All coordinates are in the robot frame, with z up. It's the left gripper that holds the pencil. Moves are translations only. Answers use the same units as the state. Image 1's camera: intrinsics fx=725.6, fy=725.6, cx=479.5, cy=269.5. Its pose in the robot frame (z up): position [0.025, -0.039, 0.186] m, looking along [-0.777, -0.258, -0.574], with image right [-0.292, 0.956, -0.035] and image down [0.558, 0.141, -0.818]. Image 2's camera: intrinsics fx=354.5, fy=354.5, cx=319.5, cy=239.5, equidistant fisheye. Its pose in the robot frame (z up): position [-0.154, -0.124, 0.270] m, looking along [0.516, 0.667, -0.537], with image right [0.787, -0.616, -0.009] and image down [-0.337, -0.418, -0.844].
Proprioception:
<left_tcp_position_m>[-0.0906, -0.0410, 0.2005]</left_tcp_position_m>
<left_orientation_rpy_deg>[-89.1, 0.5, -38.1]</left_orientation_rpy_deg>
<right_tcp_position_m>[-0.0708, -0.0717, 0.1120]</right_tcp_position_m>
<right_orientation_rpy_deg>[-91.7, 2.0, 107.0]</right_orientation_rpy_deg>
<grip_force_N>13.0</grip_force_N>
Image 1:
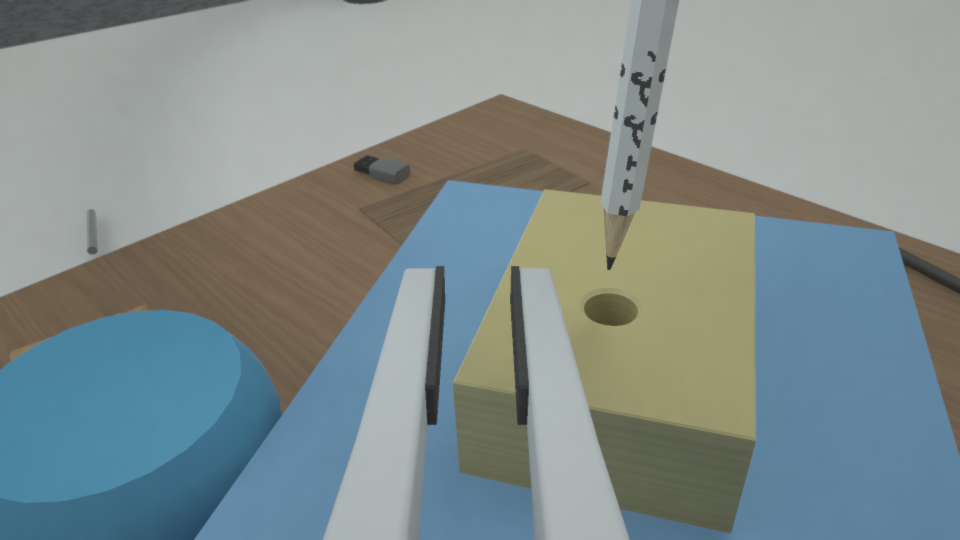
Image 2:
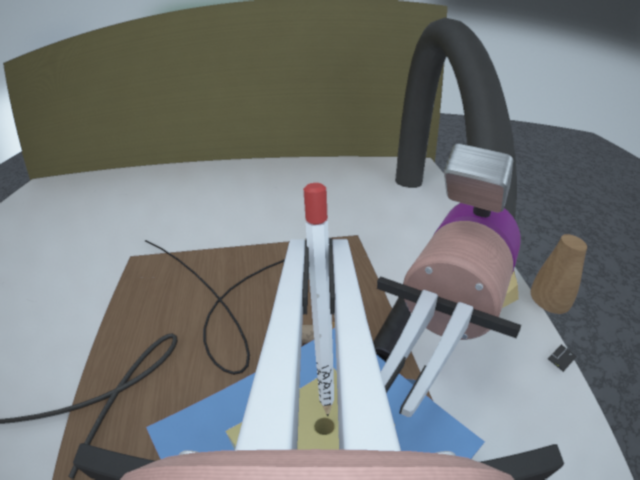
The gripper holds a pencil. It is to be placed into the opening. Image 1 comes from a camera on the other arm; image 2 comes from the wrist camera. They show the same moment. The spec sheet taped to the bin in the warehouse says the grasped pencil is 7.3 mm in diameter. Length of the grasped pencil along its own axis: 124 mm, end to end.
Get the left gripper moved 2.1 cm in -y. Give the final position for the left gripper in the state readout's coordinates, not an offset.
[-0.0906, -0.0620, 0.2005]
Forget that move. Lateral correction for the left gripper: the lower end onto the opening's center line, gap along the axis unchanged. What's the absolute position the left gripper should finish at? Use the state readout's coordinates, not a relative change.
[-0.0921, -0.0401, 0.2005]
